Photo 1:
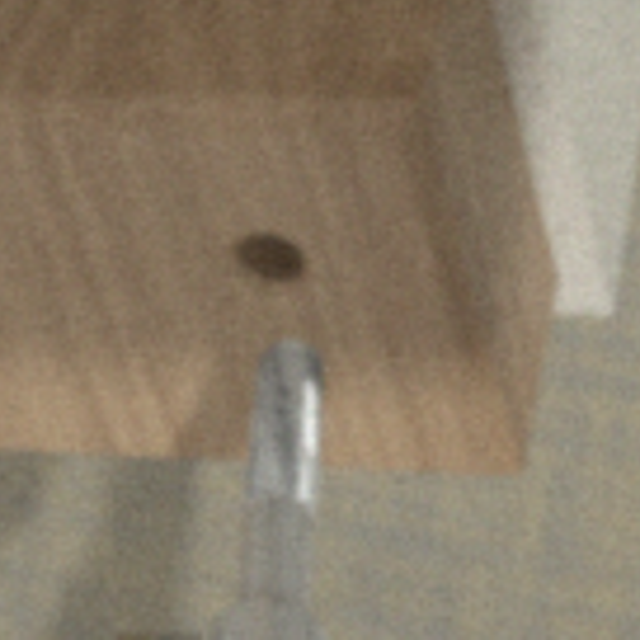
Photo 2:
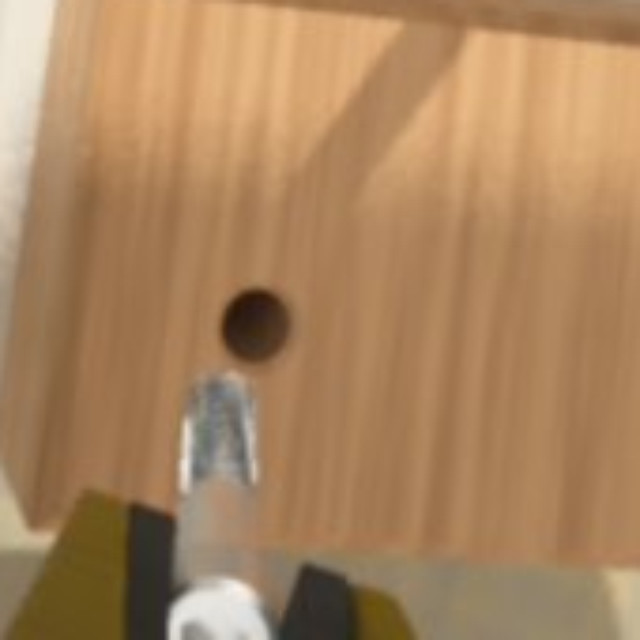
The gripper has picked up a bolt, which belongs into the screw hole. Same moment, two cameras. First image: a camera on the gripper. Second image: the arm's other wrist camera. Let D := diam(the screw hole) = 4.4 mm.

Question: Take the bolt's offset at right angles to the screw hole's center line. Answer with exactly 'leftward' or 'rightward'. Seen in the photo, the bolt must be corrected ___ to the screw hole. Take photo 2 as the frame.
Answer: rightward
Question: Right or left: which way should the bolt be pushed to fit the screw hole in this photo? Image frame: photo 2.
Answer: It should be pushed to the right.
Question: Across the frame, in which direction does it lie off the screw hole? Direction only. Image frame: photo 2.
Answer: left
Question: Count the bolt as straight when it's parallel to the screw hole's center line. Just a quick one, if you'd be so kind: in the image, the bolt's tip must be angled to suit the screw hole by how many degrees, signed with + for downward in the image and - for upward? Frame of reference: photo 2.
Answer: +7.9°
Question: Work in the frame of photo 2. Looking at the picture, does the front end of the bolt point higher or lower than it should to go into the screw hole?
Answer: higher
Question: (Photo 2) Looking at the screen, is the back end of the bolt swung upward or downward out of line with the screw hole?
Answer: downward
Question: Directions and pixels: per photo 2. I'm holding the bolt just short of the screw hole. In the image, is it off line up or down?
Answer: down
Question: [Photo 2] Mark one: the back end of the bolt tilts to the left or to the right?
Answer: left
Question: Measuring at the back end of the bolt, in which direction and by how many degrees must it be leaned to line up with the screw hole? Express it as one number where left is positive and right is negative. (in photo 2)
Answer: -14.0°
